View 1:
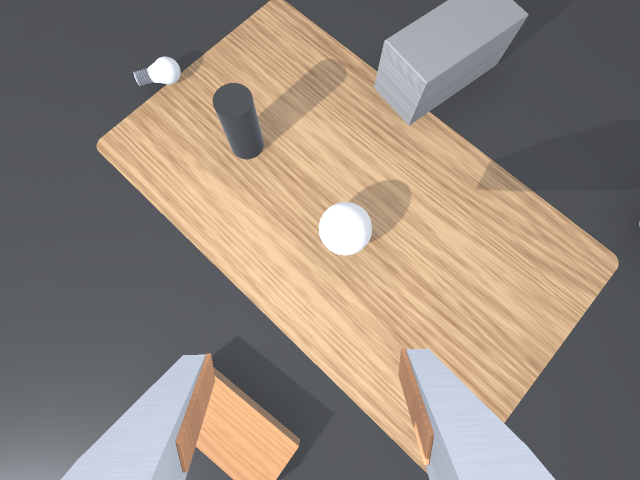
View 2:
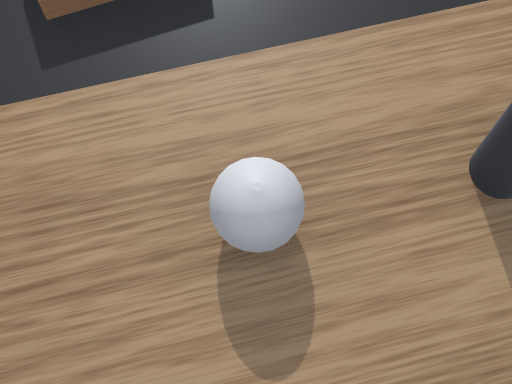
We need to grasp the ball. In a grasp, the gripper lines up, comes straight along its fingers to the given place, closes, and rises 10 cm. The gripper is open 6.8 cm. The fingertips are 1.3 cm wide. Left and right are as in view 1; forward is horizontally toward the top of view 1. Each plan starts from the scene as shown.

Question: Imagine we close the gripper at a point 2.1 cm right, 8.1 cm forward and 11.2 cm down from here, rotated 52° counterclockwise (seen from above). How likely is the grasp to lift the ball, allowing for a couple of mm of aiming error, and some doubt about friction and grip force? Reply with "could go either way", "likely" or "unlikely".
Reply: likely

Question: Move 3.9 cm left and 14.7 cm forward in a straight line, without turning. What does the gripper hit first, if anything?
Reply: Nothing

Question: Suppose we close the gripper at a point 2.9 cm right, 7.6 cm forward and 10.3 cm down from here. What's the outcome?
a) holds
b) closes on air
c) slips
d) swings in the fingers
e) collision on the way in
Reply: c
